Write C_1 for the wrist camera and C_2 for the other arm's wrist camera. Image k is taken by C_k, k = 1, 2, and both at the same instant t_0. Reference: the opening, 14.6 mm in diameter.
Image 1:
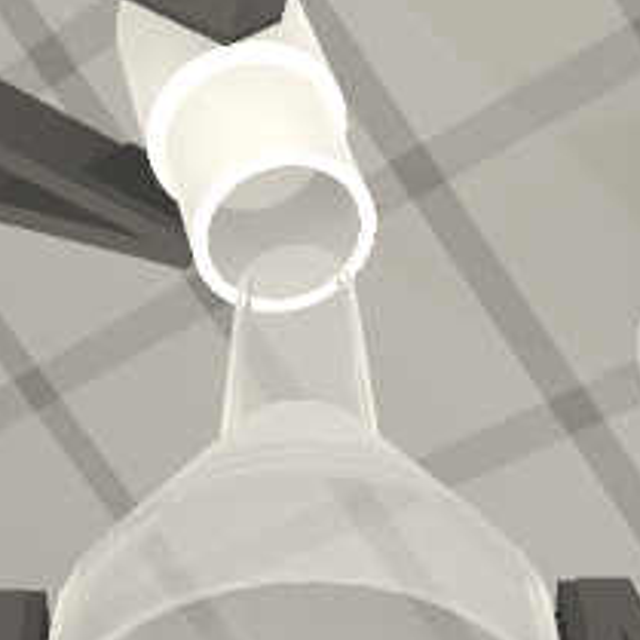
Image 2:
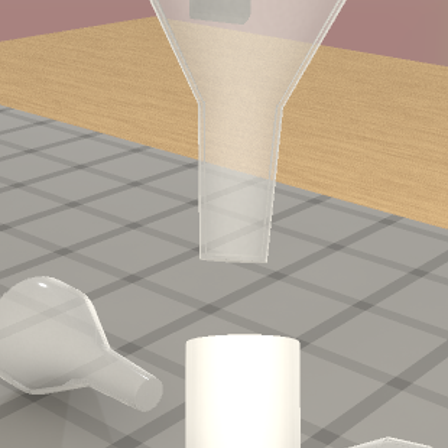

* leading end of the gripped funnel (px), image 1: (296, 293)
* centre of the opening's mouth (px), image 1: (284, 233)
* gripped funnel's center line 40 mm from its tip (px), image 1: (302, 616)
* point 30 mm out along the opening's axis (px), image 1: (356, 430)
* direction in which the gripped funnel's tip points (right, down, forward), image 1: [-0.02, -0.62, 0.78]
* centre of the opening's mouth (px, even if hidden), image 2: (242, 342)
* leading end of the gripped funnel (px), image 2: (233, 260)
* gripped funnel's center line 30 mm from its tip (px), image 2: (242, 60)
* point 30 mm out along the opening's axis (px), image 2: (242, 152)
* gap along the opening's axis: 12 mm
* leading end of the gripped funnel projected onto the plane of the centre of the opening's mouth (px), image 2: (233, 341)
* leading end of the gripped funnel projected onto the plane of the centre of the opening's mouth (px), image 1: (269, 219)
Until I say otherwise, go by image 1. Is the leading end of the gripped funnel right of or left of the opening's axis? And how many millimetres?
left, 1 mm
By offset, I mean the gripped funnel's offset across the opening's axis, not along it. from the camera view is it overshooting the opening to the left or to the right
to the left
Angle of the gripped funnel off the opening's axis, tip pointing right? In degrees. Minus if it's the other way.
10
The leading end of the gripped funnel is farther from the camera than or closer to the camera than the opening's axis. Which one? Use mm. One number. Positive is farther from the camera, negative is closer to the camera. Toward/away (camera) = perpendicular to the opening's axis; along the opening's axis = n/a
-2
